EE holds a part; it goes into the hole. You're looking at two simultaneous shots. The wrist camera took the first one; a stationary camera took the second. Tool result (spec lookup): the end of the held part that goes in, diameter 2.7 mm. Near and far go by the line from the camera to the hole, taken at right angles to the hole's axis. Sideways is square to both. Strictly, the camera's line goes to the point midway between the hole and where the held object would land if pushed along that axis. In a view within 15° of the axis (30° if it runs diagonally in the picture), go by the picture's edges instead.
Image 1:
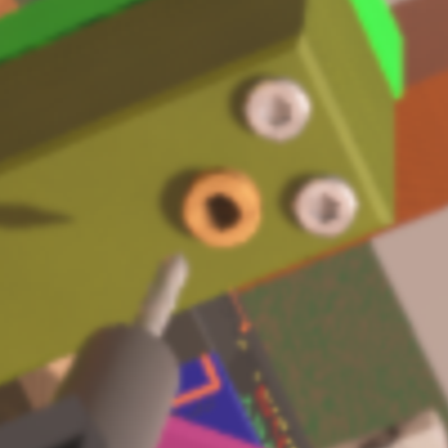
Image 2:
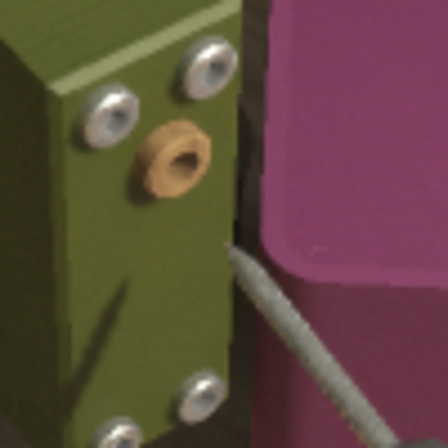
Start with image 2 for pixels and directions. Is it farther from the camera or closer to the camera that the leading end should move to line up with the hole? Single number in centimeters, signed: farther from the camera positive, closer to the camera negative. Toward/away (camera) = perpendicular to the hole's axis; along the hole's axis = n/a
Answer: -0.3
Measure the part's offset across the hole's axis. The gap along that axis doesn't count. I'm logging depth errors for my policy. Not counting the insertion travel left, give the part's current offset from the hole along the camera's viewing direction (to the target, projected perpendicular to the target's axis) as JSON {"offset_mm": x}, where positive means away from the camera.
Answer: {"offset_mm": 3}
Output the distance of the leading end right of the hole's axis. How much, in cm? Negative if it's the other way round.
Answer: -0.2
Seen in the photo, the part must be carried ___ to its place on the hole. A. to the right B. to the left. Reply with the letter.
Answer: A
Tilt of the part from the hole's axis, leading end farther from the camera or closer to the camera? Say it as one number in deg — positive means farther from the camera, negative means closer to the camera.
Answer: 3
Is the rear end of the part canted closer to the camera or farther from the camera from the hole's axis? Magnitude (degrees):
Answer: Closer, 3 deg
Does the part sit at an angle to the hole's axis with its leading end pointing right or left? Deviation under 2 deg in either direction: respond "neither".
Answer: Right
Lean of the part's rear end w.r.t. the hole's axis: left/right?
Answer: Left
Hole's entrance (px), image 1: (220, 212)
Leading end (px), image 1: (179, 255)
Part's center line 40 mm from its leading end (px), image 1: (112, 404)
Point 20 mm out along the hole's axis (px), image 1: (204, 292)
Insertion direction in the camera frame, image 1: [-0.06, -0.55, 0.84]
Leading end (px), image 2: (225, 243)
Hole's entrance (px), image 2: (181, 169)
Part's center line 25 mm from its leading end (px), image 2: (361, 416)
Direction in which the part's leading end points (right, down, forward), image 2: [-0.52, -0.68, 0.52]
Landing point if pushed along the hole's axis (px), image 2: (180, 197)
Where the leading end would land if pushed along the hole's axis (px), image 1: (186, 226)
